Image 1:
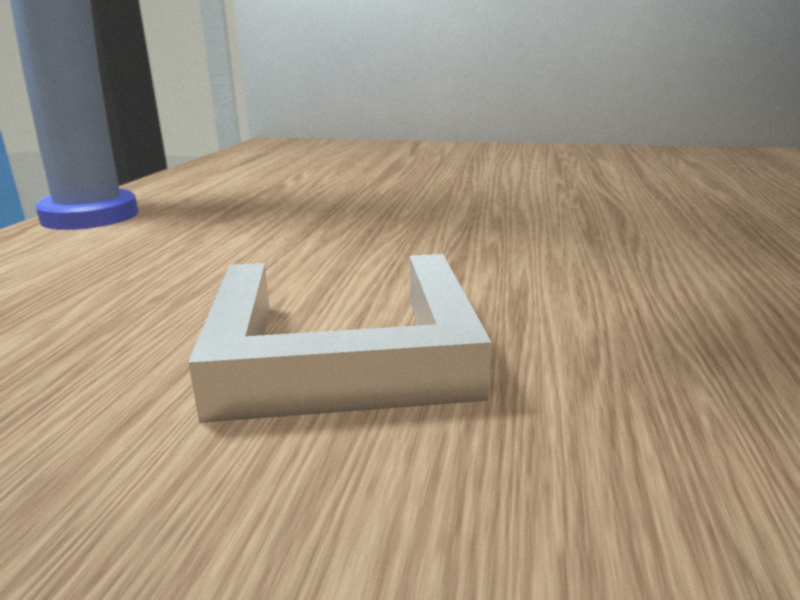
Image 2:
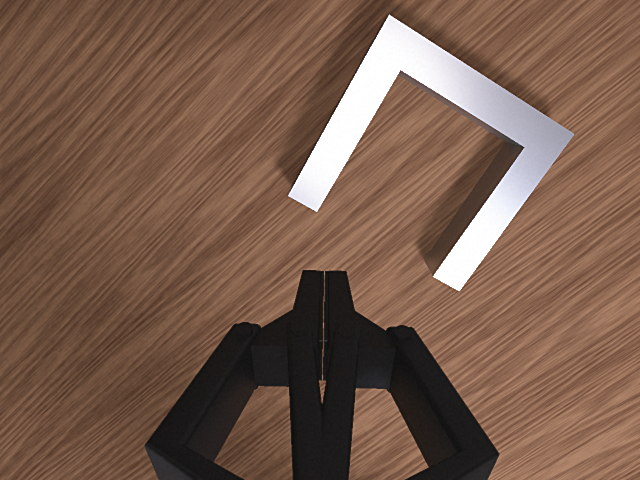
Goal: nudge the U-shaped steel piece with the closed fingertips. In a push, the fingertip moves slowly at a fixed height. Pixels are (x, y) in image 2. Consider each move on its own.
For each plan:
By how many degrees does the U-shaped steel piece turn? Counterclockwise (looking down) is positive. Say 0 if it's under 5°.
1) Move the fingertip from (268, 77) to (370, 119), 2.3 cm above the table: 0
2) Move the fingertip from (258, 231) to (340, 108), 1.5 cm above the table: -26
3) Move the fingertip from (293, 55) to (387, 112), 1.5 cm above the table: 0
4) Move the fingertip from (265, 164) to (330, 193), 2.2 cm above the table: 17
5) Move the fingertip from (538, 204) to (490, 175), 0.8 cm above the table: 0
